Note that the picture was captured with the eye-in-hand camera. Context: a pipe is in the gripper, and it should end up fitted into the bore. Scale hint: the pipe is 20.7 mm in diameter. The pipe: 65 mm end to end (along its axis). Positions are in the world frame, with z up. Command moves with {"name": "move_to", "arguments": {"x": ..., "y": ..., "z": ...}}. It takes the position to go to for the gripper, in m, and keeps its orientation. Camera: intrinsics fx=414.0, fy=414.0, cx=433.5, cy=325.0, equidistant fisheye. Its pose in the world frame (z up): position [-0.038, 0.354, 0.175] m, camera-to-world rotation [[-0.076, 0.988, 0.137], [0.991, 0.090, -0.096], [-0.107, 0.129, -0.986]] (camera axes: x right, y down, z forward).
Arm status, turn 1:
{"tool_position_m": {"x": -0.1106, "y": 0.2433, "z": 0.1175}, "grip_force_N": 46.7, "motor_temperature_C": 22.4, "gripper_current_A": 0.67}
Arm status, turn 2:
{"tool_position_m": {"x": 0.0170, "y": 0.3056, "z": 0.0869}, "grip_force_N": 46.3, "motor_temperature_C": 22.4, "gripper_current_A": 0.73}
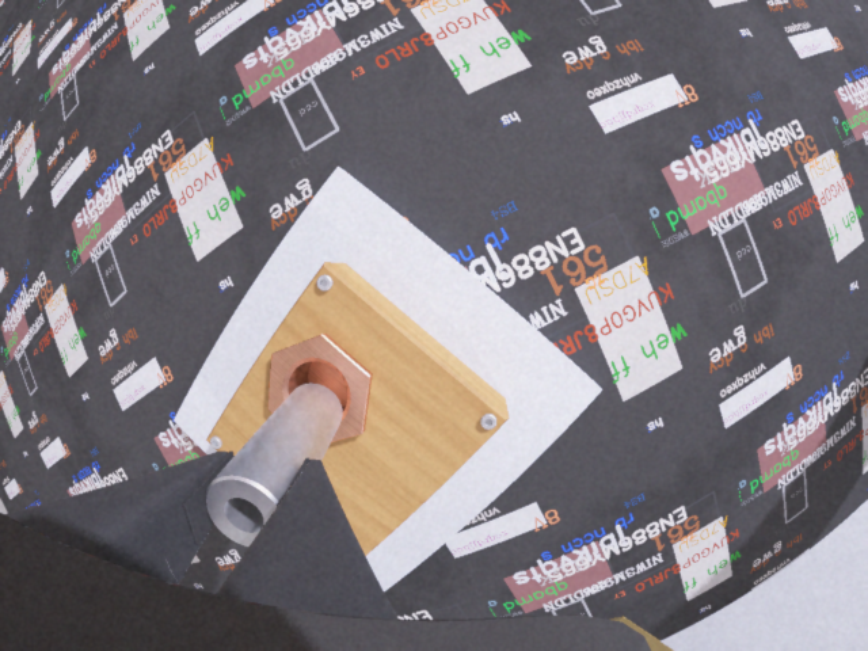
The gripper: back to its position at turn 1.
{"name": "move_to", "arguments": {"x": -0.1106, "y": 0.2433, "z": 0.1175}}
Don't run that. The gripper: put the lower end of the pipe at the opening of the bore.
{"name": "move_to", "arguments": {"x": 0.0131, "y": 0.3032, "z": 0.0803}}
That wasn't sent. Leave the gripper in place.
{"name": "move_to", "arguments": {"x": 0.0170, "y": 0.3056, "z": 0.0869}}
